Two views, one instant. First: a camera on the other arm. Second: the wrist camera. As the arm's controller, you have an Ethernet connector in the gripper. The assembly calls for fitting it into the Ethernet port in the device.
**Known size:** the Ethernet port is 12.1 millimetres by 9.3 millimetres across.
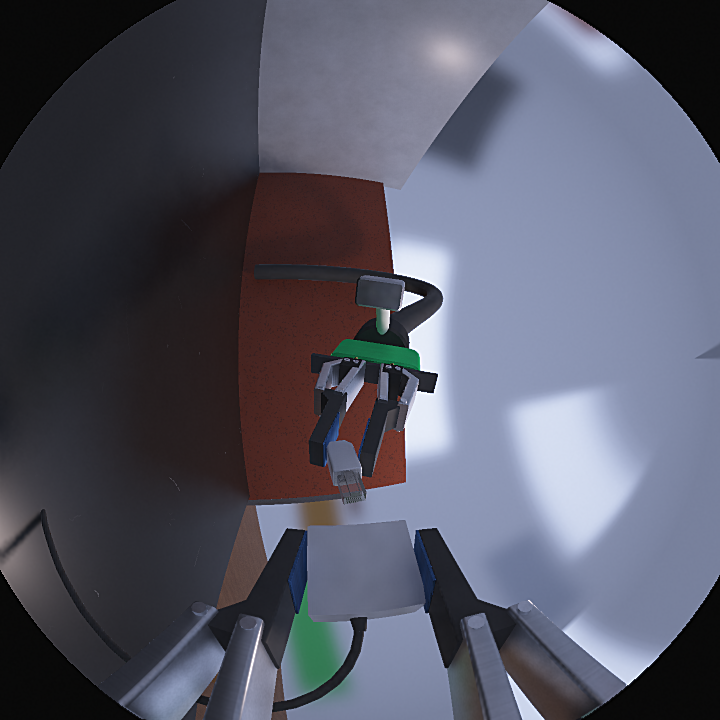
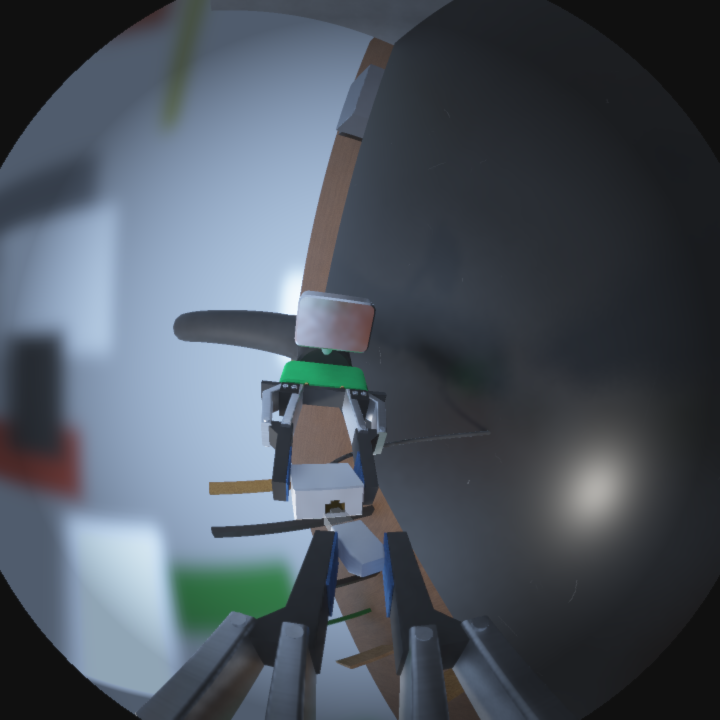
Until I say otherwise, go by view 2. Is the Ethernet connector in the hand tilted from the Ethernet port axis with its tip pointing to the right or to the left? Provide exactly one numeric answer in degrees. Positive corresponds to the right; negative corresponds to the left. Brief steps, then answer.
Tip at (334, 516)
30 mm back along its center line: (360, 551)
If it were straight, that would be at (349, 551)
The difference has a component of 10.1 px to the right
At about 2.35 px/mm, that's 10.1 / 2.35 = 4.3 mm
Its tail end leans asin(4.3 / 30) = 8° that way, so its tip points to the left
Answer: -8
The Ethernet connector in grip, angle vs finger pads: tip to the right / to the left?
Left
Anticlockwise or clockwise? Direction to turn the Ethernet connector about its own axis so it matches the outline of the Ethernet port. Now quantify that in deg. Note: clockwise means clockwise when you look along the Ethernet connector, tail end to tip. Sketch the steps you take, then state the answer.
Across its tip, its midline runs from (323, 518) to (344, 514)
Matched to the Ethernet port, that would run from (323, 518) to (344, 514)
So it's rolled about 0°
Answer: 0°
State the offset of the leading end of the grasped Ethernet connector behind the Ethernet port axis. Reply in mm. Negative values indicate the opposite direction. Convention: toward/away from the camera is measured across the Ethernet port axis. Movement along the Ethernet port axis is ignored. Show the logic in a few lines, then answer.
View 2: tip at (334, 516), Ethernet port at (335, 508)
View 1: tip at (355, 499), Ethernet port at (348, 537)
Let g be the gap along the axis, d the offset away from view 2's camera, and s the offset to the right in view 2
s ≈ -2.2 mm
In view 2 it looks 3.9 mm out along the axis: 0.55 g + 0.84 d + 0.01 s = 3.9
In view 1 it looks 19.2 mm out along the axis: 0.9 g - 0.4 d + 0.17 s = 19.2
Solving: g = 18.5 mm, d = -7.4 mm
Answer: -7.4
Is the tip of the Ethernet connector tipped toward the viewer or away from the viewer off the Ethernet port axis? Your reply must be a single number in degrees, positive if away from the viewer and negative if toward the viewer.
-5
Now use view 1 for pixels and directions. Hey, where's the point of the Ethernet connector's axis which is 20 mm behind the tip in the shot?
(345, 470)
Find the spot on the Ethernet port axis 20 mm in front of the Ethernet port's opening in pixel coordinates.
(345, 503)
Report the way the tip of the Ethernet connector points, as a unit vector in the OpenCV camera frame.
[0.28, 0.41, -0.87]
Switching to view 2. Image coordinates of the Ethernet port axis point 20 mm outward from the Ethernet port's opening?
(343, 526)
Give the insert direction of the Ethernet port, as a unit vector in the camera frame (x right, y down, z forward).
[-0.30, -0.01, 0.95]
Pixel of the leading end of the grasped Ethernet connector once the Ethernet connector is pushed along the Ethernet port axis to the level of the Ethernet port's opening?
(327, 500)
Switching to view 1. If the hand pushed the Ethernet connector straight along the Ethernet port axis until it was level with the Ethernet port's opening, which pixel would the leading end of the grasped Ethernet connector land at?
(359, 531)
